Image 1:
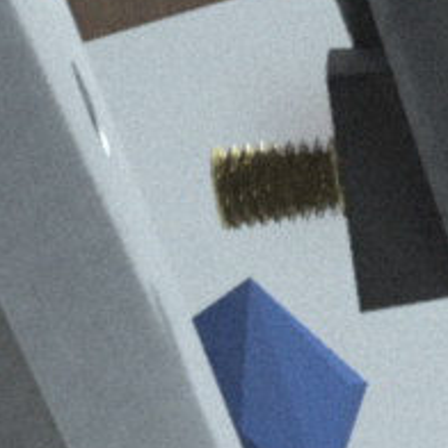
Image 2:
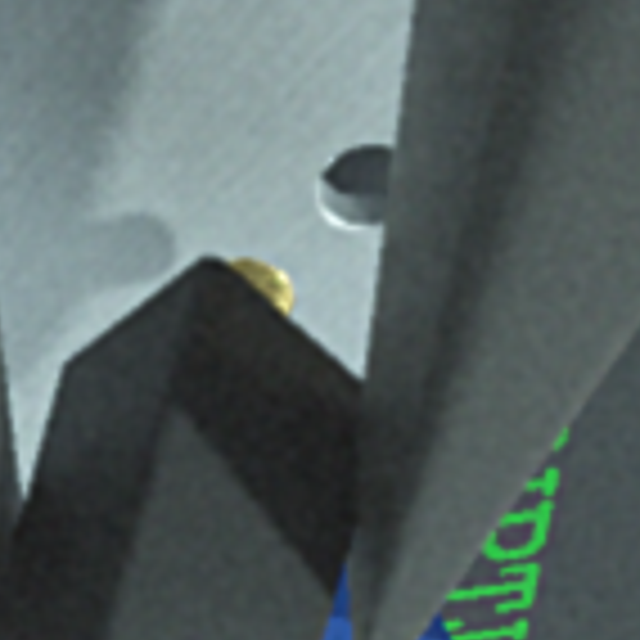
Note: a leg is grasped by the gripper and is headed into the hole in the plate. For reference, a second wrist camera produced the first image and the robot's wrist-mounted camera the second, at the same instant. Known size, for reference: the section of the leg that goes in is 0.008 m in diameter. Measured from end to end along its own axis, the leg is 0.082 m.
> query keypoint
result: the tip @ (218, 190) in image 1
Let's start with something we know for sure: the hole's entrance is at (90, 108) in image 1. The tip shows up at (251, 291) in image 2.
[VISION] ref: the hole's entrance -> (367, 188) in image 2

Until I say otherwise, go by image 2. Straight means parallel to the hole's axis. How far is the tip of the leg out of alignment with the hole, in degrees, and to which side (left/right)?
13 degrees, right

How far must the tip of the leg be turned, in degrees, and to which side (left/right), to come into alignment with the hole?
13 degrees, left

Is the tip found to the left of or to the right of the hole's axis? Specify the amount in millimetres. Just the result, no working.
10.6 mm left

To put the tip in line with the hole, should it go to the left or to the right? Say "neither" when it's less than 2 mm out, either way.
right

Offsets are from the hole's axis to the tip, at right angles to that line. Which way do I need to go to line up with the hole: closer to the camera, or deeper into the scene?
Closer to the camera.

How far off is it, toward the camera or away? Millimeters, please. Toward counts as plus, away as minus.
-2.5 mm

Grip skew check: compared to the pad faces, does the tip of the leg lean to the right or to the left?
right
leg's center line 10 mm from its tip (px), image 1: (326, 177)
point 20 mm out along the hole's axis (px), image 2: (381, 359)
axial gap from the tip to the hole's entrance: 8.3 mm
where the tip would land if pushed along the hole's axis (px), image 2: (249, 224)
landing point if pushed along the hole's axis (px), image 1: (129, 218)
